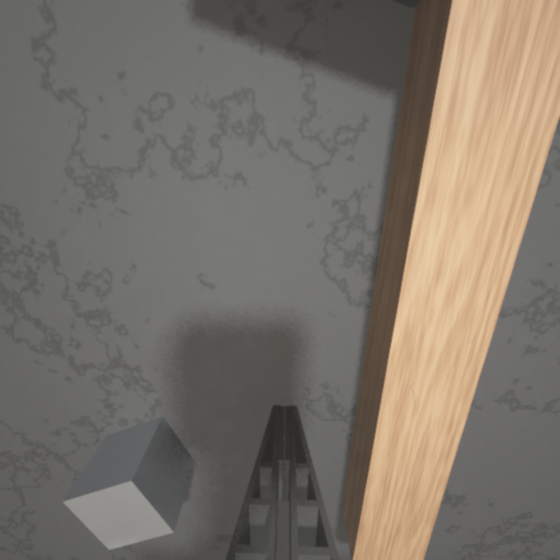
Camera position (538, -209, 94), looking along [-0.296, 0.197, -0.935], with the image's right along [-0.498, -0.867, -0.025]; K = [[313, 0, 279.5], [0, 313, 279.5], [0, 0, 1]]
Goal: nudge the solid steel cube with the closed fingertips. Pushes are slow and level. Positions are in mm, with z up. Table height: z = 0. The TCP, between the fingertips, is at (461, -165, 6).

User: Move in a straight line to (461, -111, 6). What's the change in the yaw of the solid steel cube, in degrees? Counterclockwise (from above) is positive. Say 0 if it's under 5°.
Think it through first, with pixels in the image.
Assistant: The push goes from (284, 423) to (165, 473).
In the image, it goes mostly left.
The center of mass is at (137, 479). Projected to the push's height, it's at (145, 462).
The push's line passes below the center of mass.
Pushing left, below the center of mass, turns it clockwise.
Answer: -26
